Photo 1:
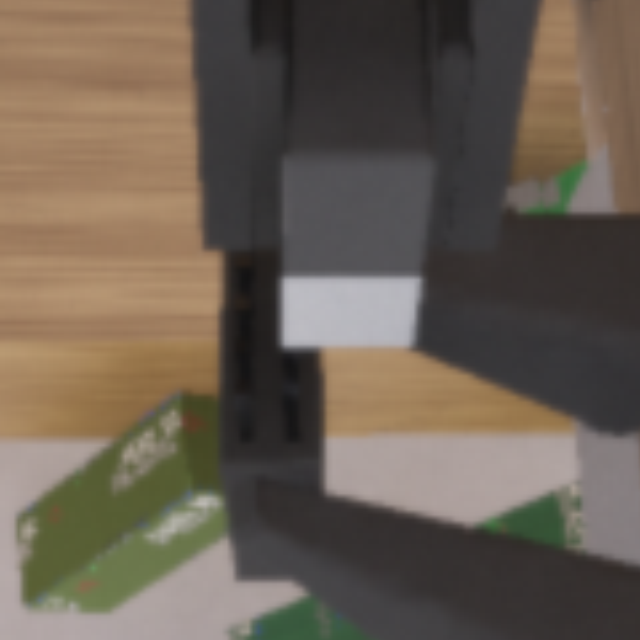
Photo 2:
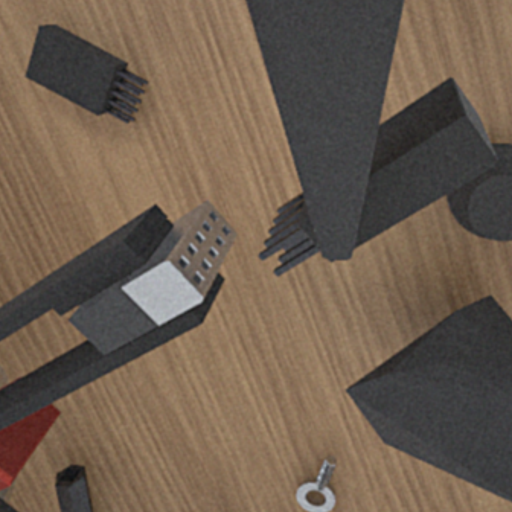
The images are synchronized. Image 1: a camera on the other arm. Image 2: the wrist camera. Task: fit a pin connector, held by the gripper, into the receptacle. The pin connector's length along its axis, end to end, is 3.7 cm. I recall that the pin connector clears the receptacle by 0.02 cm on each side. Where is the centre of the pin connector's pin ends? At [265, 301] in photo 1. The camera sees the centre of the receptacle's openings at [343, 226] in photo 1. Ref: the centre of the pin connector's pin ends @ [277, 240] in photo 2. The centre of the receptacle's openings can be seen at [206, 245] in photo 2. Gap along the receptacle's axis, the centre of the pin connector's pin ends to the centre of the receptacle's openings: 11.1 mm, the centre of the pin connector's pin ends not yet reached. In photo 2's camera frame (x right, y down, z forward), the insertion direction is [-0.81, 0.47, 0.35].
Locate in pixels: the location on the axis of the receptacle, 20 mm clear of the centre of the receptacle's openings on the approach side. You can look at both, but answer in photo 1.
[335, 356]
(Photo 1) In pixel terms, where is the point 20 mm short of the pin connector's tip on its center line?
[275, 408]
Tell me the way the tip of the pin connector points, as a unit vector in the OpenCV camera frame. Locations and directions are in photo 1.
[-0.04, -0.50, -0.86]
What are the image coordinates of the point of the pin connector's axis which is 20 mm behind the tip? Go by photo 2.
[376, 177]
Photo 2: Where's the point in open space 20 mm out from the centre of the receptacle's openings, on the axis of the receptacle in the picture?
[299, 190]
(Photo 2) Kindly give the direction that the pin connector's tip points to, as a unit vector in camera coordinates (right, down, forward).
[-0.79, 0.52, 0.33]
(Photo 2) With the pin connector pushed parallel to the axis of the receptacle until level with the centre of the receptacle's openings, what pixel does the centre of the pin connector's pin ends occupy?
[227, 268]
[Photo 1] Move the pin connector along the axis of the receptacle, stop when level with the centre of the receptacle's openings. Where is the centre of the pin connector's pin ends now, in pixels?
[265, 225]
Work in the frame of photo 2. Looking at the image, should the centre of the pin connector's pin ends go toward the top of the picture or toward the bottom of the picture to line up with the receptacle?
up
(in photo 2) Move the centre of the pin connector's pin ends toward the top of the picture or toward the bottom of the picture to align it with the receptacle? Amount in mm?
5.1 mm up
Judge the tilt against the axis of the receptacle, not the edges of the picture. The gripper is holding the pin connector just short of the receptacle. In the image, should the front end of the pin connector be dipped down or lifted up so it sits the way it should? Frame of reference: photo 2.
up
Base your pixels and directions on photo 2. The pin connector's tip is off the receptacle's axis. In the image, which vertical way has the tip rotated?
Down
